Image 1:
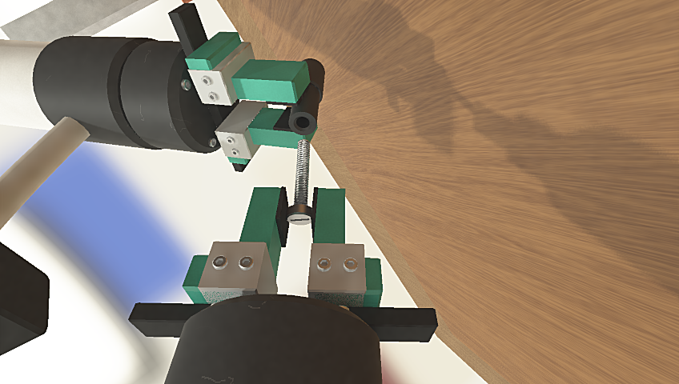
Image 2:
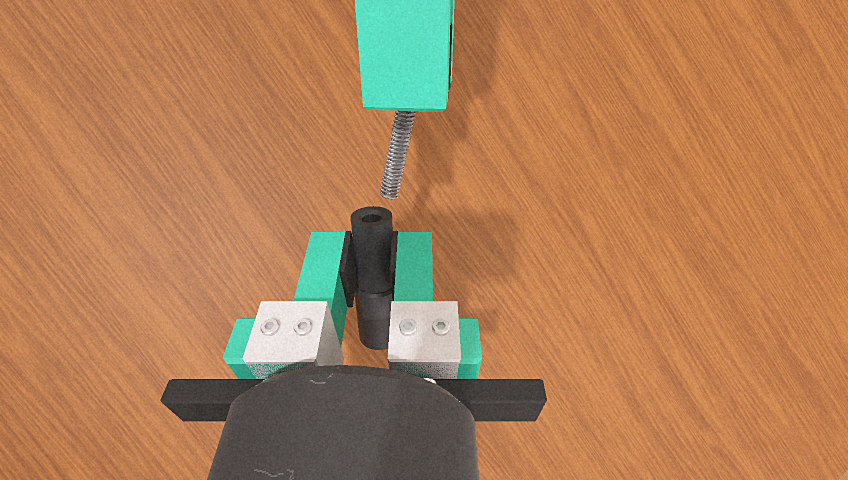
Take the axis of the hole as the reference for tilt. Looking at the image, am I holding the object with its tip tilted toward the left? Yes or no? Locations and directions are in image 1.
Yes
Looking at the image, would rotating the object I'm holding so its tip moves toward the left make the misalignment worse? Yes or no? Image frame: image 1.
Yes
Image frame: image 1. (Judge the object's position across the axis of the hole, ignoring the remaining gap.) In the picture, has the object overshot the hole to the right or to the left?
It has overshot to the right.
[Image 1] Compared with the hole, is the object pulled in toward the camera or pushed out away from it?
Pushed out
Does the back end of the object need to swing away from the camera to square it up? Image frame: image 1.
No
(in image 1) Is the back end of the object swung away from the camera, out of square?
Yes
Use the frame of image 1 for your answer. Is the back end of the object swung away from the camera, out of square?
Yes
